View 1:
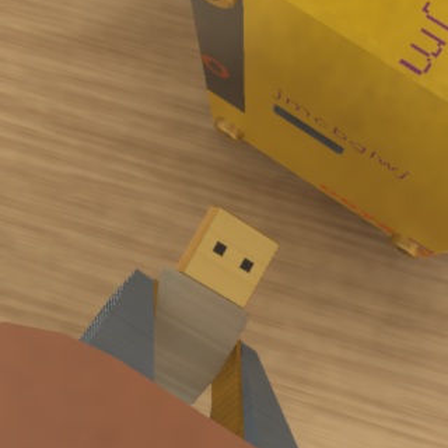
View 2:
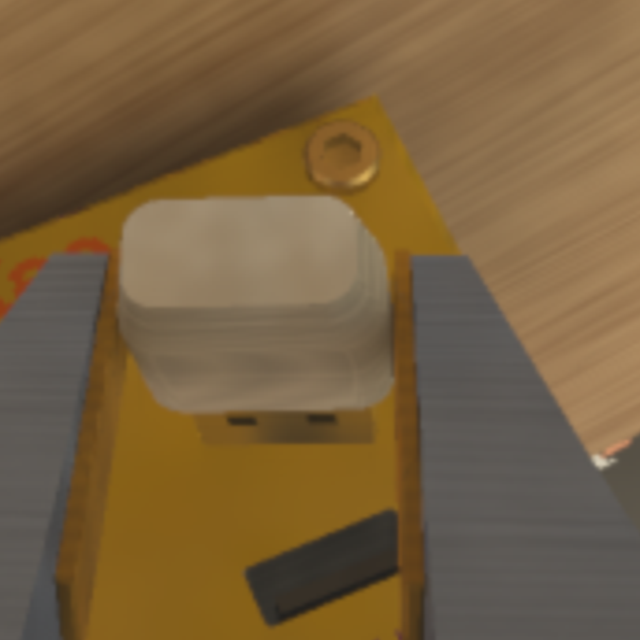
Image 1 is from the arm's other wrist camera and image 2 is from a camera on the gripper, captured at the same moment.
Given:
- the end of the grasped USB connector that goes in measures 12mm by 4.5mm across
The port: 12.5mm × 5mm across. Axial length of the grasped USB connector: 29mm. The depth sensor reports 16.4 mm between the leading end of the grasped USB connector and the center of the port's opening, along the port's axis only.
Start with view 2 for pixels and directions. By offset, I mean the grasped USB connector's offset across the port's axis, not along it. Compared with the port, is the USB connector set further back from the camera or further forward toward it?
Further back
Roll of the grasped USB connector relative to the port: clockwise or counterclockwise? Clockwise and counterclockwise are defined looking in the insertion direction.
Clockwise
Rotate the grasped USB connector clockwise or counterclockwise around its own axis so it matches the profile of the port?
Counterclockwise
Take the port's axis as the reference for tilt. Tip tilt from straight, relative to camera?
4° away from the camera.
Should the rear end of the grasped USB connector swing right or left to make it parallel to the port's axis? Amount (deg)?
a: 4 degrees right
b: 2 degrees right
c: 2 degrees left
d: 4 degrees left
a
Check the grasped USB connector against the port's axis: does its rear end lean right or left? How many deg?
Left, 4 degrees
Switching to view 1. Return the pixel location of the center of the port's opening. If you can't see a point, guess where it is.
[307, 129]
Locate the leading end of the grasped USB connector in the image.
[246, 224]
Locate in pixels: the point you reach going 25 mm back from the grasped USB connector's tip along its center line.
[168, 361]
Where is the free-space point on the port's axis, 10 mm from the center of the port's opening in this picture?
[270, 184]
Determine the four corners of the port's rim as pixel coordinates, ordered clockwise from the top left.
[273, 102], [345, 148], [340, 155], [272, 111]
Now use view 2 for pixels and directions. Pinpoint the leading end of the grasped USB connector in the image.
[290, 413]
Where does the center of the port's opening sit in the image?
[331, 567]
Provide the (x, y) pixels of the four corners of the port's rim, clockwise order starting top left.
[241, 569], [394, 505], [422, 564], [267, 629]
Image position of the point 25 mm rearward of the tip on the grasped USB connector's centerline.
[247, 279]
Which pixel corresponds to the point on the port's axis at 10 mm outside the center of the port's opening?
[328, 522]
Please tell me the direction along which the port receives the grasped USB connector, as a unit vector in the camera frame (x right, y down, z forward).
[0.07, 0.47, 0.88]
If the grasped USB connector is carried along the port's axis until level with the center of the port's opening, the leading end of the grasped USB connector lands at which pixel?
[299, 496]
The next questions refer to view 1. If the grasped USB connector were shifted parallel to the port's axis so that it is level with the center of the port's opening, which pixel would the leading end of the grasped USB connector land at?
[304, 138]
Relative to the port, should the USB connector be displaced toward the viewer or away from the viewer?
Toward the viewer
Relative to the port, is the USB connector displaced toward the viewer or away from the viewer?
Away from the viewer
